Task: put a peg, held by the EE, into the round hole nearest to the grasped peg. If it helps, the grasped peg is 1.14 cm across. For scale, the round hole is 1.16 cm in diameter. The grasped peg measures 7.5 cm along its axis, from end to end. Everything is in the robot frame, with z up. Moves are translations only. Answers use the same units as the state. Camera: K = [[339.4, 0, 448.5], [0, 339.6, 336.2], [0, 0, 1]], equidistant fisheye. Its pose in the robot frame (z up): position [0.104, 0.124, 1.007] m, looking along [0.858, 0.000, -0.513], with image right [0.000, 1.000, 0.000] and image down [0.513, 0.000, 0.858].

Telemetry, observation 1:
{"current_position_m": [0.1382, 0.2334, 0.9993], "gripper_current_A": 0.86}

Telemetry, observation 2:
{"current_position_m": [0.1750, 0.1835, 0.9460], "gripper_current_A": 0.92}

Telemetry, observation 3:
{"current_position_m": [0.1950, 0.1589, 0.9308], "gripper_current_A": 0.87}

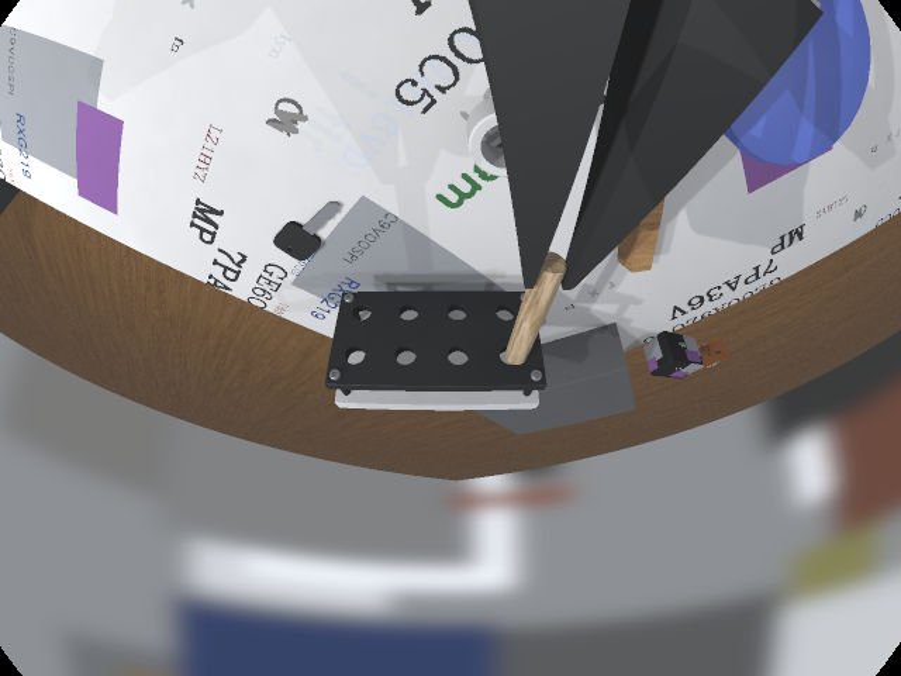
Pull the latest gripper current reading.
0.87 A
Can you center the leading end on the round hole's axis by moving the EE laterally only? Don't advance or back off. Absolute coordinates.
[0.1950, 0.1570, 0.9279]
